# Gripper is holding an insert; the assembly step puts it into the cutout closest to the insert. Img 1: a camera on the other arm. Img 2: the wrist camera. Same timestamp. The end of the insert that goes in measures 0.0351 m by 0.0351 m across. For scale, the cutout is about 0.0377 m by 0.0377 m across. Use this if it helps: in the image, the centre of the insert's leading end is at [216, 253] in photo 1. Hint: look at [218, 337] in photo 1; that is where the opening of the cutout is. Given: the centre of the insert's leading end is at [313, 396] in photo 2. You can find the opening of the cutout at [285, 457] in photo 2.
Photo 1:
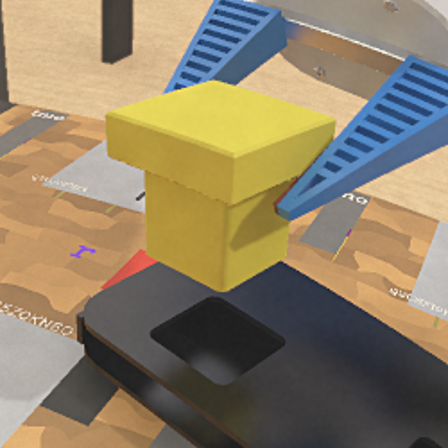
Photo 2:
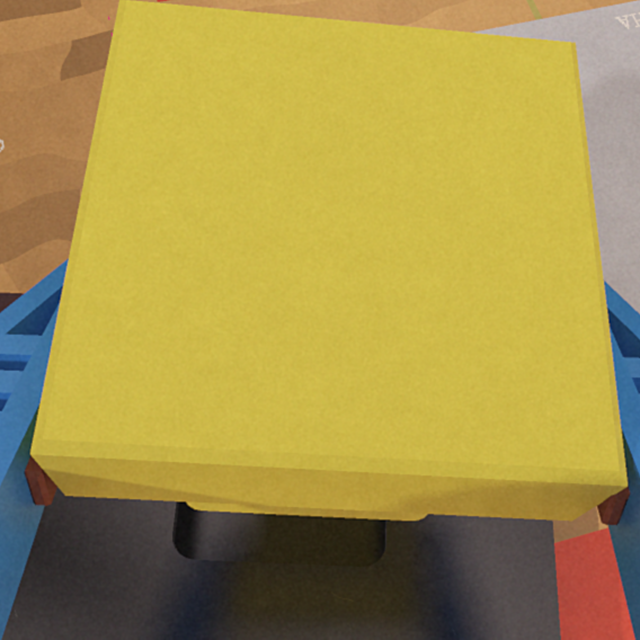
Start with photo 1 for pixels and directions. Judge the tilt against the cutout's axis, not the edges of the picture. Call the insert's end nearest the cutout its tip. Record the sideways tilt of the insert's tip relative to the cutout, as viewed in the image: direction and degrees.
Right, 3°
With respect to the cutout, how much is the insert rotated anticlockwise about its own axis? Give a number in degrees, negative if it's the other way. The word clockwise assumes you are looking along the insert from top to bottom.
0
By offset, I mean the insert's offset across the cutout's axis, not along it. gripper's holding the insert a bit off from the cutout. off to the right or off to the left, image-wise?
to the left
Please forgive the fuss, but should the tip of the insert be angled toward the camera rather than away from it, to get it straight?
No
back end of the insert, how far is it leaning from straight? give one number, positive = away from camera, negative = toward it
+2°
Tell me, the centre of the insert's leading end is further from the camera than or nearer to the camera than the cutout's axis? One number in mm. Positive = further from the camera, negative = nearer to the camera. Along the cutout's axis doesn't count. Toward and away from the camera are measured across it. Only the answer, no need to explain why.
3
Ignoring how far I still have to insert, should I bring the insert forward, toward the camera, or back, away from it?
I should bring it forward.
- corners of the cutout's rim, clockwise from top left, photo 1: [144, 333], [214, 293], [290, 341], [222, 388]
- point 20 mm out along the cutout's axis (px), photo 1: [224, 293]
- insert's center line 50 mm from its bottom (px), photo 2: [346, 214]
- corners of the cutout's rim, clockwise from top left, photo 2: [194, 358], [389, 367], [386, 567], [169, 558]
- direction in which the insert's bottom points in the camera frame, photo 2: [-0.10, 0.43, 0.90]
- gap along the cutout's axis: 34 mm
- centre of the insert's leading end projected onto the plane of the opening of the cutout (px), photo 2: [314, 459]
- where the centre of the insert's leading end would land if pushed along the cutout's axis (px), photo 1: [207, 329]
